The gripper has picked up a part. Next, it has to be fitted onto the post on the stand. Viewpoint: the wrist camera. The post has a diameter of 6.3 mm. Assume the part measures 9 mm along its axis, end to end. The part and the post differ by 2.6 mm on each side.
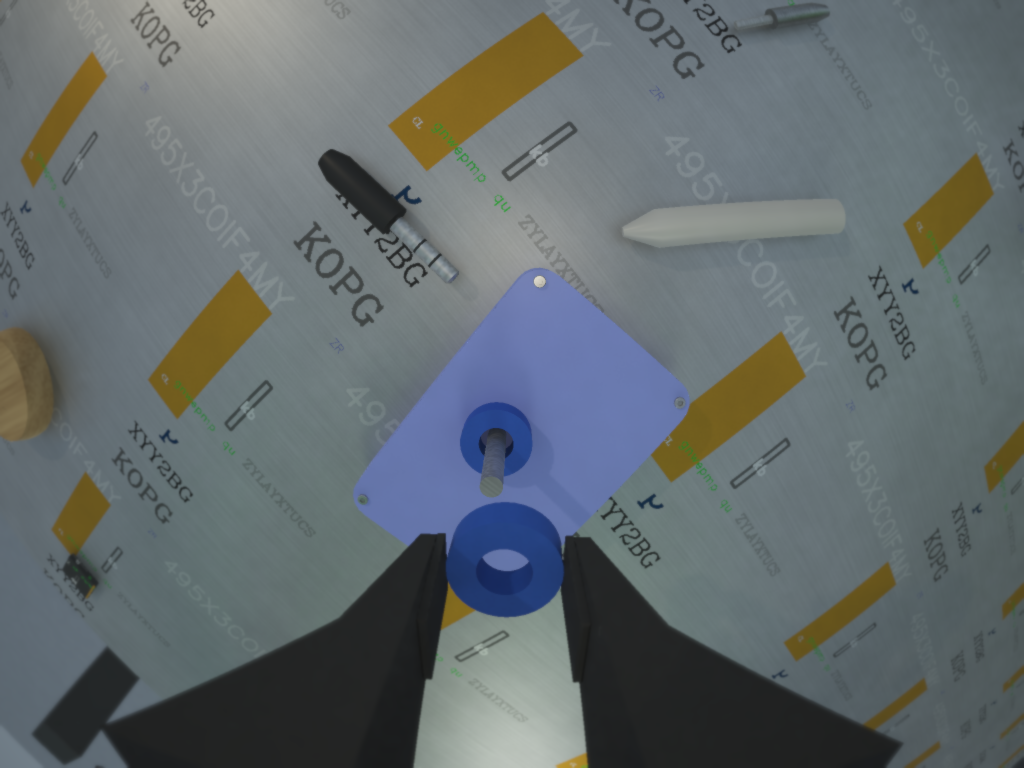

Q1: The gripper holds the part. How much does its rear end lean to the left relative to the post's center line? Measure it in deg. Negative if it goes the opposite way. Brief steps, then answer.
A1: Leading end at x=506, y=549
10 mm back along its center line: x=504, y=576
If it were straight, that would be at x=505, y=576
The difference has a component of 1.4 px to the left
At about 5.04 px/mm, that's 1.4 / 5.04 = 0.3 mm
Its rear end leans asin(0.3 / 10) = 2° that way, so its leading end points to the right
=> 2
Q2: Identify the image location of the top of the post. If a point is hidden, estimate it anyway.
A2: x=491, y=487
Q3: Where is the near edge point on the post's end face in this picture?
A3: x=492, y=476
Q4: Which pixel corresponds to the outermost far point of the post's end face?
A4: x=490, y=497
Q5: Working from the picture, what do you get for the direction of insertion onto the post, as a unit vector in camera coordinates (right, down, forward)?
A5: [0.01, -0.25, 0.97]
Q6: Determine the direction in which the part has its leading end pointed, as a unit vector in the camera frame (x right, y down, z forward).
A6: [0.04, -0.24, 0.97]
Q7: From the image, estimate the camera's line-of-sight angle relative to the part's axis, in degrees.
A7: 33 degrees
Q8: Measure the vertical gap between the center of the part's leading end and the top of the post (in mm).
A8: 30.3 mm
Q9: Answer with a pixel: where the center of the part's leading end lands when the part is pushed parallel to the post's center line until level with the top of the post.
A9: x=508, y=488
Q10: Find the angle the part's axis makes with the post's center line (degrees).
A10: 2 degrees
